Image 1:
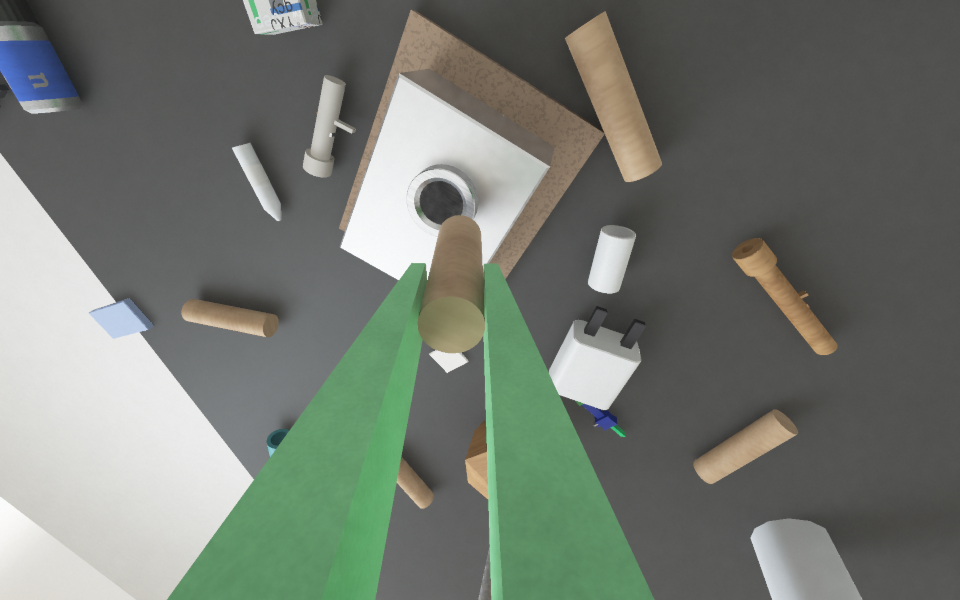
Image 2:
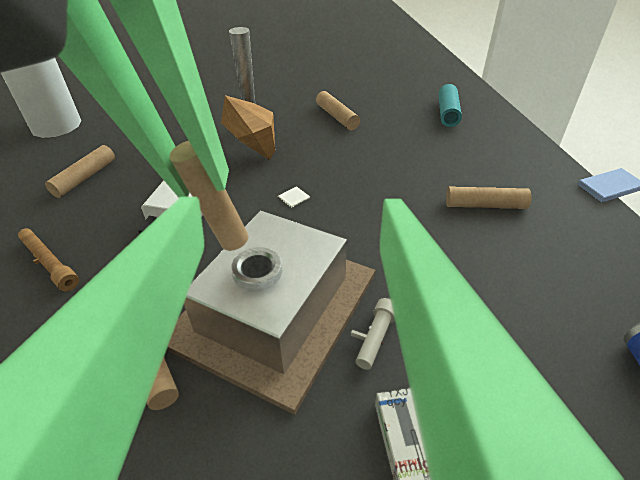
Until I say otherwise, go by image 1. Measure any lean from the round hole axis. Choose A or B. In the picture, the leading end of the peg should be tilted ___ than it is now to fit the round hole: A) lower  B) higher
B

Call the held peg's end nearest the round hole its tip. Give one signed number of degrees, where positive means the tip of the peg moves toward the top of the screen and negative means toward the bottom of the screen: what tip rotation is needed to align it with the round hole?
3.4

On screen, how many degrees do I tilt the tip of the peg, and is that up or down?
3.4°, up

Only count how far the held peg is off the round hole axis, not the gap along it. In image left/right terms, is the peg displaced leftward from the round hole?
No

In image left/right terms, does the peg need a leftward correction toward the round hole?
Yes

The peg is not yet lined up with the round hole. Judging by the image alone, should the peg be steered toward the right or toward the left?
Toward the left

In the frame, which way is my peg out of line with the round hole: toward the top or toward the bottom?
bottom

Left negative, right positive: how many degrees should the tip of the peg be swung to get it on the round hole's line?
12.4°

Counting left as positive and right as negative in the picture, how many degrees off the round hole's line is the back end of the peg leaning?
-12.4°
